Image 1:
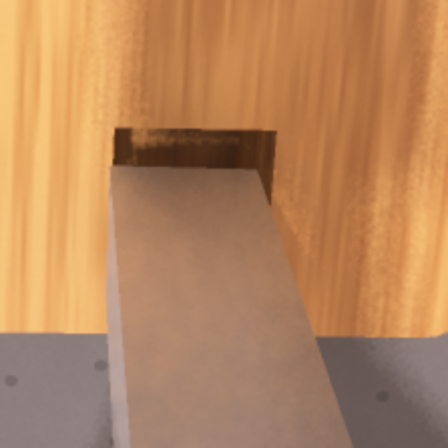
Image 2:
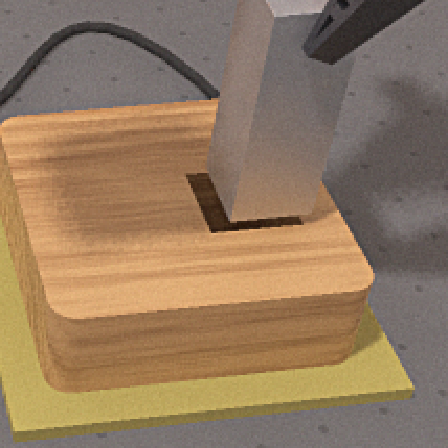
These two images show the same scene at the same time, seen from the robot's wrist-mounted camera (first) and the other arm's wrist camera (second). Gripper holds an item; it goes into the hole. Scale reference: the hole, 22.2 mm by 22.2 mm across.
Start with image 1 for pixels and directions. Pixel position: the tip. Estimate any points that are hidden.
(179, 232)
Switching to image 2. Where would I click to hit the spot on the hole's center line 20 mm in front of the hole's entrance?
(256, 131)
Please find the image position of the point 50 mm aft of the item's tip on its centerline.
(299, 11)
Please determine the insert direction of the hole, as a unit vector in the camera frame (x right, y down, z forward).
[0.00, 0.74, 0.68]
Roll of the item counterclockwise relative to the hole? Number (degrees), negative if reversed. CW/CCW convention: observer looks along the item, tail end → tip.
+1
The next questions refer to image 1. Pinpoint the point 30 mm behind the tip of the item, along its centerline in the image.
(206, 380)
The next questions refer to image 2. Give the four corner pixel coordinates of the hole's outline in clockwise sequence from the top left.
(185, 174), (272, 166), (303, 224), (211, 233)
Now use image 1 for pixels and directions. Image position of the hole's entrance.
(191, 202)
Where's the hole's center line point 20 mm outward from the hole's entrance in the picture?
(215, 287)
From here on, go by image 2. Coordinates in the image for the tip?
(257, 190)
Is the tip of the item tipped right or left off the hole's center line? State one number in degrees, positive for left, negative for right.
+1
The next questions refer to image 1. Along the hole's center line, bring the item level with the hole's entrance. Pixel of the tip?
(175, 217)
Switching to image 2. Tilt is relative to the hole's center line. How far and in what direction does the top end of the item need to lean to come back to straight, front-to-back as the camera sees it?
2° away from the camera
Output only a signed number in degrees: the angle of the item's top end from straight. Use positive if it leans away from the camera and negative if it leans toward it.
-2
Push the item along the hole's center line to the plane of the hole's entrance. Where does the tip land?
(255, 203)
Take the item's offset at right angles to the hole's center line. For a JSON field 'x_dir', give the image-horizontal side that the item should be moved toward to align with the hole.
left
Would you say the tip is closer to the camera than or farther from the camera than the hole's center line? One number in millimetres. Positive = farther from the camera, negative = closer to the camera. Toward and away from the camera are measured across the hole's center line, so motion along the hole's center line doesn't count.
-0.8
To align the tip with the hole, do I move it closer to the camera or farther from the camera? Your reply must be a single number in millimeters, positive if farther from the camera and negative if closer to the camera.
+0.8
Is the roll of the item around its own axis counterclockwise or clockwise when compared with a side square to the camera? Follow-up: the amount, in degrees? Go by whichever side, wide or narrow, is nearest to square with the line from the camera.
Counterclockwise, 26°
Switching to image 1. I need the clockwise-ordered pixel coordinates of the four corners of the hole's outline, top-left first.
(114, 127), (277, 130), (264, 274), (107, 272)
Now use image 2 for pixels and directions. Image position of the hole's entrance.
(242, 198)
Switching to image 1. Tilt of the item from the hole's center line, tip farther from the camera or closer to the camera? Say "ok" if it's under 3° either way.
ok
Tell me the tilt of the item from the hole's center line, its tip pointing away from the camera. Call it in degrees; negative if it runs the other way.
+1
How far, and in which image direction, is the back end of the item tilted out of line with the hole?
2° to the left
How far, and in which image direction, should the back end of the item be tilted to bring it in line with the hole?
2° to the right
